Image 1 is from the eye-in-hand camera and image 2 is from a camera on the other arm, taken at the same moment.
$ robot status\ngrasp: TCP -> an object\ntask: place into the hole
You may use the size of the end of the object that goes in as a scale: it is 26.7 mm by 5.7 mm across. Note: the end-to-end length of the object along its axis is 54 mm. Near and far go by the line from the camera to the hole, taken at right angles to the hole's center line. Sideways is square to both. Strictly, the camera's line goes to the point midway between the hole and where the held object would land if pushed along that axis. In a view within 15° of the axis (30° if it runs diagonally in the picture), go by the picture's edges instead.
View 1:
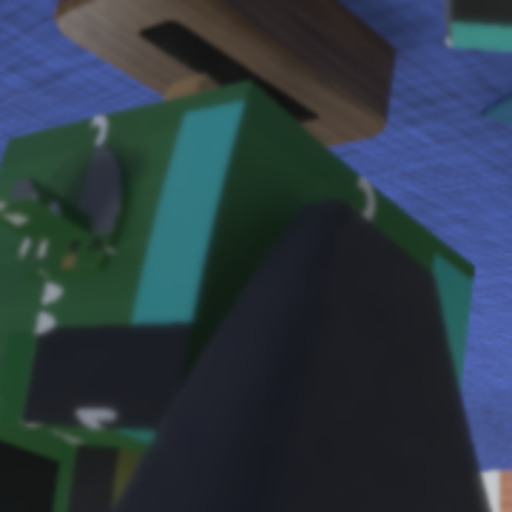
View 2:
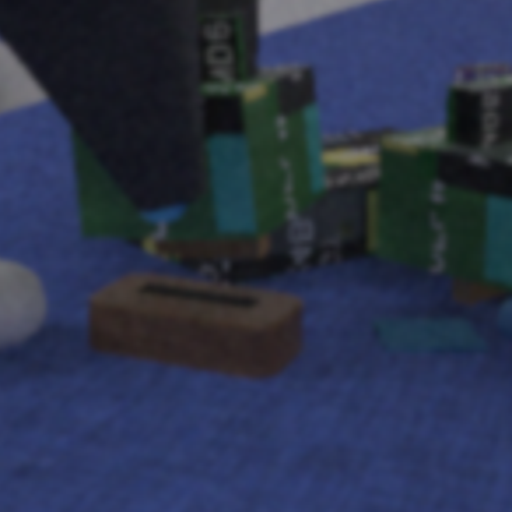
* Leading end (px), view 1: (257, 134)
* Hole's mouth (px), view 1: (232, 77)
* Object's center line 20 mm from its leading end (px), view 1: (219, 299)
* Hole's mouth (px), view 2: (198, 295)
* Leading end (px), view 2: (212, 254)
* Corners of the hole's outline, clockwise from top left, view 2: (137, 291), (149, 283), (260, 299), (249, 308)
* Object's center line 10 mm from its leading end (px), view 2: (207, 210)
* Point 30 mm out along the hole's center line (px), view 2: (199, 162)
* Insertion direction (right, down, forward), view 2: [-0.01, 1.00, 0.07]
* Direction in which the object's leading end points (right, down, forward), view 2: [0.10, 0.99, 0.05]
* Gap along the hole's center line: 8.0 mm
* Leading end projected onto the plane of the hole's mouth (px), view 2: (211, 288)
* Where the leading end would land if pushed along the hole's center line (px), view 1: (268, 71)
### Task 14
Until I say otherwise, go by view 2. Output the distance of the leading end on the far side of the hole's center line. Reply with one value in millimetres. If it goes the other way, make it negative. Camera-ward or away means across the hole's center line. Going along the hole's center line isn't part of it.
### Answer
+4.9
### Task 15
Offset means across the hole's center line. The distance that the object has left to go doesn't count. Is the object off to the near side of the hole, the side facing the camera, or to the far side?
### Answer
far
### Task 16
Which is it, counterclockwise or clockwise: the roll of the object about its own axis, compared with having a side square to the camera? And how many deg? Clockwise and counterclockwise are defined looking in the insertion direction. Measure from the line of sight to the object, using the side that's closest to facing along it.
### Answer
Clockwise, 27°
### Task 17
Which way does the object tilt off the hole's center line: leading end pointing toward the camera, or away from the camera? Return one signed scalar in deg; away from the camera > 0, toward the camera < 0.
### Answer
-1
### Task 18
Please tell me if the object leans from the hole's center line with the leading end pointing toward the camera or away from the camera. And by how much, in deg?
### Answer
Toward, 1°
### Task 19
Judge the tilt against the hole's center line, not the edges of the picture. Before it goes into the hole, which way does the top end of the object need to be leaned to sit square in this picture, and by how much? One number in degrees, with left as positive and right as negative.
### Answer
-7°
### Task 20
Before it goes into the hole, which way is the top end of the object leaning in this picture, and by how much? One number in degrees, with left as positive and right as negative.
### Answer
7°
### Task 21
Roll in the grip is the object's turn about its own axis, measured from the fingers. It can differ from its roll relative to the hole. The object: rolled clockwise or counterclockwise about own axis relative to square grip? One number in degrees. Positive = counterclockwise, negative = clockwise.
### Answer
-13
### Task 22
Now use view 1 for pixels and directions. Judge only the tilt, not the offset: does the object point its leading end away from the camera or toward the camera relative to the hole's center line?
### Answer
Away
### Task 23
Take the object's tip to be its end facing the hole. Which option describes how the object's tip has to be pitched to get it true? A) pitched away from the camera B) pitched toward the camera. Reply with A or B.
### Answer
B
